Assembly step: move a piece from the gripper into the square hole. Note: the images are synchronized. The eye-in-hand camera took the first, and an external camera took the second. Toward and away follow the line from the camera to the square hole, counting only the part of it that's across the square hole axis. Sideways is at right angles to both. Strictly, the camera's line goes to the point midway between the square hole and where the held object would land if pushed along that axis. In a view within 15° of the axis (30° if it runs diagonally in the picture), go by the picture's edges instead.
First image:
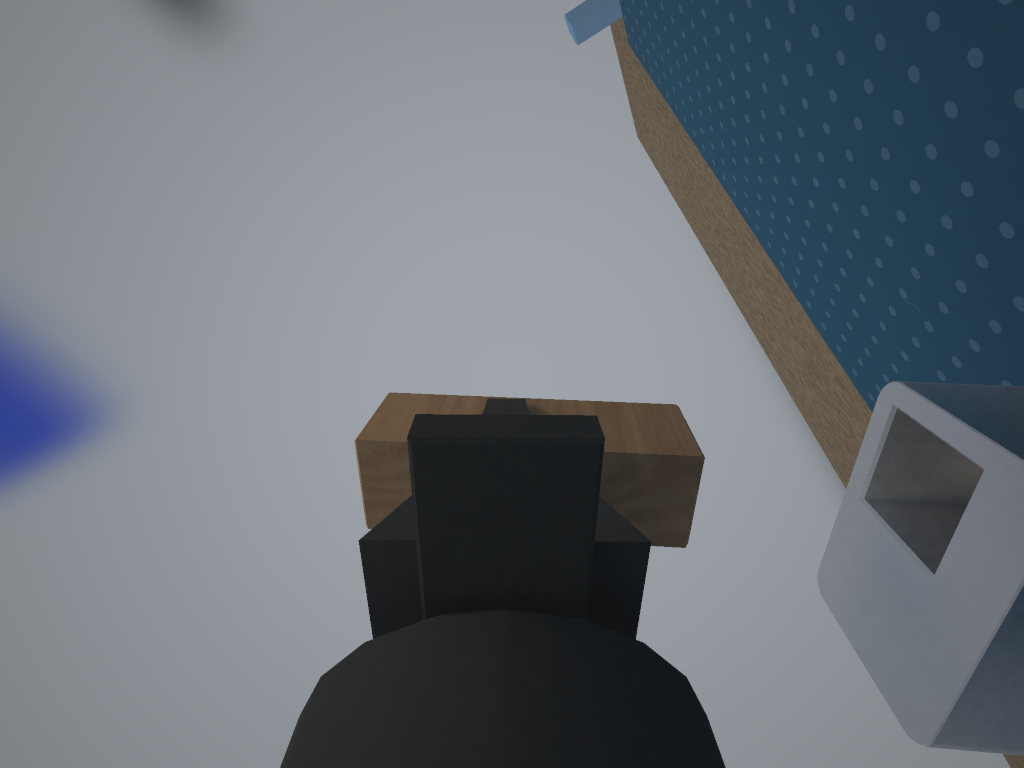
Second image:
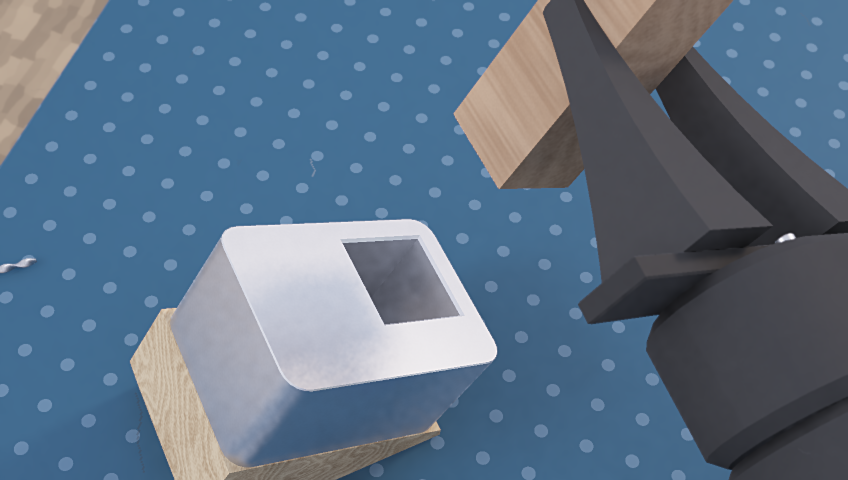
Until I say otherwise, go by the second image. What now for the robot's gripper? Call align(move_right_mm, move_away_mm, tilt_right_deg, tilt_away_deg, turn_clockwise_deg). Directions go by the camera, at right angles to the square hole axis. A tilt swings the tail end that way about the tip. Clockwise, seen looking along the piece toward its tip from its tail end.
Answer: align(-1.5, -0.5, 0, 0, 0)
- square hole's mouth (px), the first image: (911, 486)
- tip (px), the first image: (683, 472)
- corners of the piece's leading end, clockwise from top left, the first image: (679, 408), (705, 457), (687, 543), (666, 484)
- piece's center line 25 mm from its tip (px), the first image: (598, 468)
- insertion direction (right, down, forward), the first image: [1.00, 0.04, -0.07]
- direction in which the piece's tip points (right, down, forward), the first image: [1.00, 0.04, -0.06]
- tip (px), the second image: (509, 152)
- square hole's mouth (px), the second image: (403, 277)
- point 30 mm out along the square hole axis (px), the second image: (447, 222)
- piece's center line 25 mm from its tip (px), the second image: (555, 96)
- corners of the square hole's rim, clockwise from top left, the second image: (343, 241), (419, 237), (461, 313), (385, 322)
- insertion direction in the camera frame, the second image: [-0.49, 0.62, 0.60]
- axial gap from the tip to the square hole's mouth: 65 mm
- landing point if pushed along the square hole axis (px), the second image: (406, 279)
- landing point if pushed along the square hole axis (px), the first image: (914, 485)
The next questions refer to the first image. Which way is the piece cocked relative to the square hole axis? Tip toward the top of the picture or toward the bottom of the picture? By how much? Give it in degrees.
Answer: 0.2° up
